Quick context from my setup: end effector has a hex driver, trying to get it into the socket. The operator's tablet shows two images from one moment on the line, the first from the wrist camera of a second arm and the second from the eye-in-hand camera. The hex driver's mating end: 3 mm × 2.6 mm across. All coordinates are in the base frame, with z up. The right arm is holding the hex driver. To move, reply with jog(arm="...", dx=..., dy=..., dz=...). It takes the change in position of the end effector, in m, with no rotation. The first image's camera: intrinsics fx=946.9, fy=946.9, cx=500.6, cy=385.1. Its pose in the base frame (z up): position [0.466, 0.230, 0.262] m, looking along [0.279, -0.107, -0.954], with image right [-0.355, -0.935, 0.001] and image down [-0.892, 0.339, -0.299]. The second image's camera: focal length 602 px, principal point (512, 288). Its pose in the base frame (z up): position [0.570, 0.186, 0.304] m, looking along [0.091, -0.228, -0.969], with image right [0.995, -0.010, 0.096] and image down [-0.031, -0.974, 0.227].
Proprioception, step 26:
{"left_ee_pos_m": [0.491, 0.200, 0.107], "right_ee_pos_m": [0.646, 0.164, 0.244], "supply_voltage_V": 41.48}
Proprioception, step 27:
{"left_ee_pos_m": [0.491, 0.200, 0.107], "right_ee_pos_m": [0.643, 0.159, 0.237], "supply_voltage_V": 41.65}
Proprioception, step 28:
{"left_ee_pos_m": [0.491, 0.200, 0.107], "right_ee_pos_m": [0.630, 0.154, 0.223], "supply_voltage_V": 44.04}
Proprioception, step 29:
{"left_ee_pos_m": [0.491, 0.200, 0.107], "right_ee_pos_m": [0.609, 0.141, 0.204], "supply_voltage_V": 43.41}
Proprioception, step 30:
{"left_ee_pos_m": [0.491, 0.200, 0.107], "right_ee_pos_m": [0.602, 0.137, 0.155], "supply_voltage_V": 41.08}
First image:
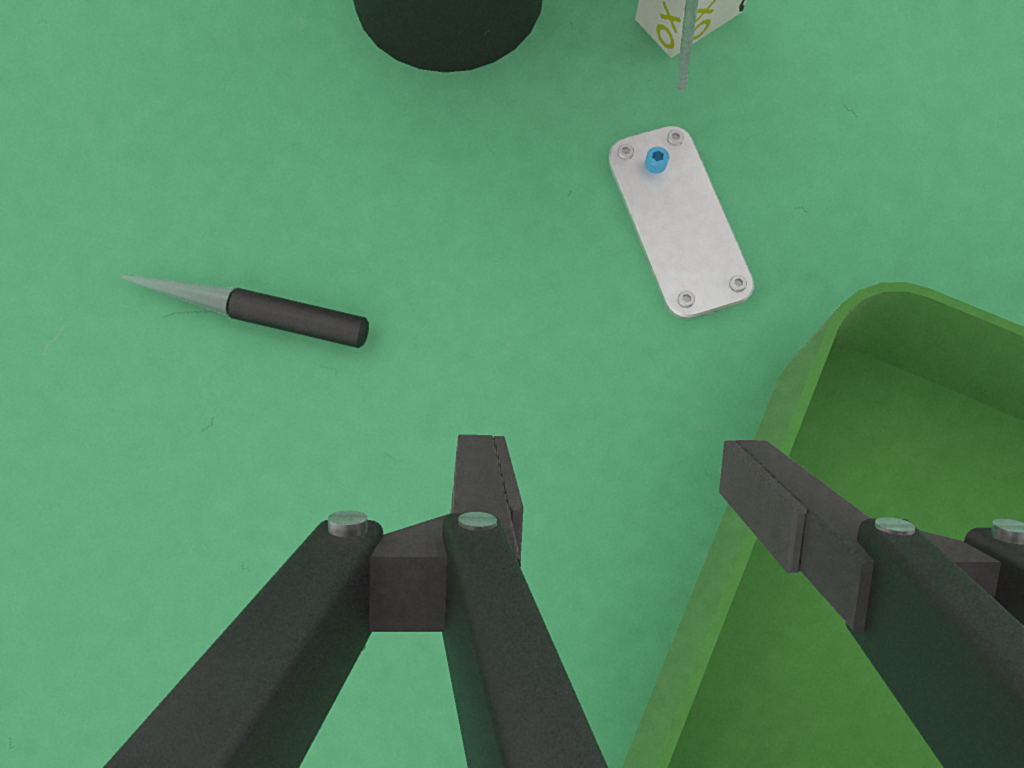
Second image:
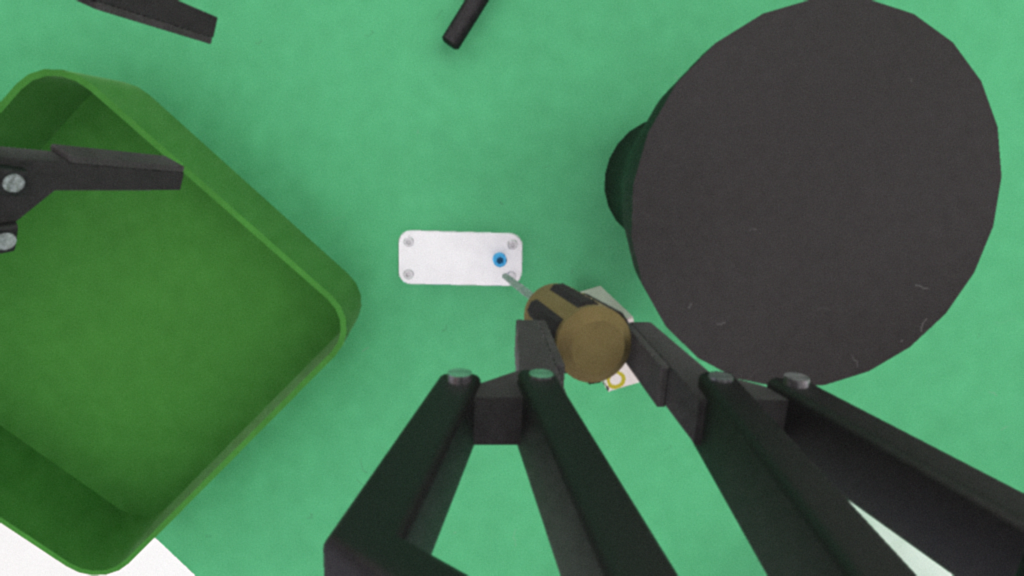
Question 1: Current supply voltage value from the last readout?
41.08 V
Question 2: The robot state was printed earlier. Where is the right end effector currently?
[0.602, 0.137, 0.155]
